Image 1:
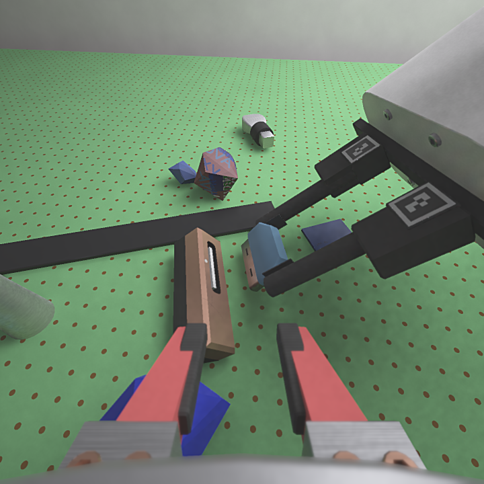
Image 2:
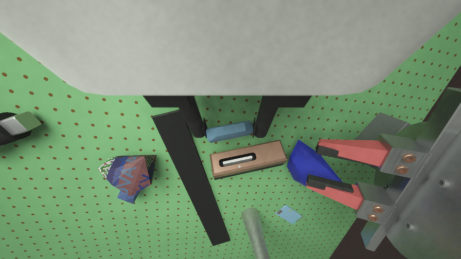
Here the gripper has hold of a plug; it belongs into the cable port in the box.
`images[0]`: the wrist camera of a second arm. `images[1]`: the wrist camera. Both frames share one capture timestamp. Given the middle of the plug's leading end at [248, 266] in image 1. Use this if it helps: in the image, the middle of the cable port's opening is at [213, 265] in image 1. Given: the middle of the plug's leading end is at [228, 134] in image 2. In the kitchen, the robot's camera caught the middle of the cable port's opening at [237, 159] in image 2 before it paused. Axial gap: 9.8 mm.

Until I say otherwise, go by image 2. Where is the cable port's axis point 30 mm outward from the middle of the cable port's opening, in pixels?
[238, 148]
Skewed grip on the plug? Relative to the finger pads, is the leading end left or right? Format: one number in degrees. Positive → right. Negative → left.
-5
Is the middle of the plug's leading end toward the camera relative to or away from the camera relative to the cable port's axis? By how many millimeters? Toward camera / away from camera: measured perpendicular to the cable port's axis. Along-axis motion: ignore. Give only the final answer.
away, 20.4 mm
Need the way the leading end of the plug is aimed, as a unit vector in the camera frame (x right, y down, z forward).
[-0.08, 0.19, 0.98]
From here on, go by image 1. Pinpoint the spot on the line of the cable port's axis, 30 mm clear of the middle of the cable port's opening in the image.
[257, 239]
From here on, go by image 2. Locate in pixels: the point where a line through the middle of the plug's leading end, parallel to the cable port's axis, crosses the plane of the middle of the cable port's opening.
[228, 138]
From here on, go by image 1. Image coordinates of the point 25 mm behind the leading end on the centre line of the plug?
[276, 243]
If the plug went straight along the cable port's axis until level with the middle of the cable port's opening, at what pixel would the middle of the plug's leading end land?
[236, 273]
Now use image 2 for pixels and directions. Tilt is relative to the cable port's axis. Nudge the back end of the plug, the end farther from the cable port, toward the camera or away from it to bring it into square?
Away from it
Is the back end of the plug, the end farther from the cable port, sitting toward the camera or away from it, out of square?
Toward the camera
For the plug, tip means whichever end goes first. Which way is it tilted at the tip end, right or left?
left
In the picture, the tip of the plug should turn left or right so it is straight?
right
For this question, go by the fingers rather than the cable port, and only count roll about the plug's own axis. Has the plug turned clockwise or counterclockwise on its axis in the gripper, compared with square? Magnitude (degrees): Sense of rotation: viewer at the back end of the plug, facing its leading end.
counterclockwise, 12°
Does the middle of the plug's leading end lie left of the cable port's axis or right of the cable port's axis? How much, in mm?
left, 8.1 mm
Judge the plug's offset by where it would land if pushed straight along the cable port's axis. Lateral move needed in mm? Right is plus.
8.1 mm
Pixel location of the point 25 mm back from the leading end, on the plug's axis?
[230, 129]
